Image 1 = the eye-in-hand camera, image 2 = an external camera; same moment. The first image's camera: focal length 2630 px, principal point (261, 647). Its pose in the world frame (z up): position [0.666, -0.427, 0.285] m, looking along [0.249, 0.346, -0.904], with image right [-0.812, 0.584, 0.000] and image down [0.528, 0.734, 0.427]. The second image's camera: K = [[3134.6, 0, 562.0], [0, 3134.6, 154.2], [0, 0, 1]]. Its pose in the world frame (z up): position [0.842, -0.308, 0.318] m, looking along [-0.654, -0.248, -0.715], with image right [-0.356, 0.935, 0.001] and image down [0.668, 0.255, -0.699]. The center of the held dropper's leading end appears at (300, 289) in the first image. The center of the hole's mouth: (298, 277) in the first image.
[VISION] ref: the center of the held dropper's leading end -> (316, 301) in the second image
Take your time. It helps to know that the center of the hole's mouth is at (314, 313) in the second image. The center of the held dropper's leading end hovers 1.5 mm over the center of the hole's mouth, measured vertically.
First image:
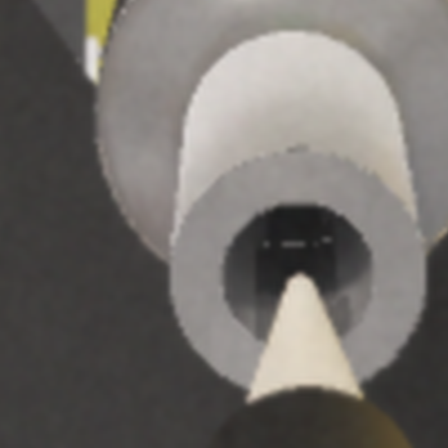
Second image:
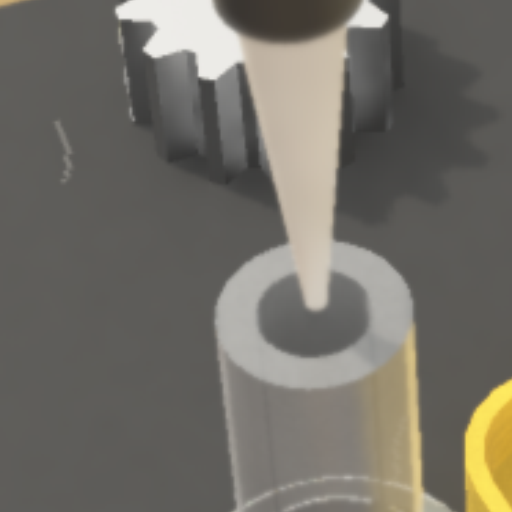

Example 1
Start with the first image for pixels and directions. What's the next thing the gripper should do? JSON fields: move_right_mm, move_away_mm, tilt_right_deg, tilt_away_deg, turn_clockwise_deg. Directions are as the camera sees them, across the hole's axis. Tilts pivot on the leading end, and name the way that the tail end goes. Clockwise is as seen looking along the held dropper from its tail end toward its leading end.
{"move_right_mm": -0.1, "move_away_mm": -0.3, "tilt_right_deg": 0, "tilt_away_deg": 0, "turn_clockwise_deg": 0}
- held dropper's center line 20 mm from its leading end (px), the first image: (304, 399)
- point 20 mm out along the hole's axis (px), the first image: (302, 386)
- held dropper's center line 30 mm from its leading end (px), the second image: (291, 28)
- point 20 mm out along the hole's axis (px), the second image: (299, 138)
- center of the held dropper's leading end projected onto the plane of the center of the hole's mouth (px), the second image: (317, 314)
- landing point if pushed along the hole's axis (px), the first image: (300, 281)
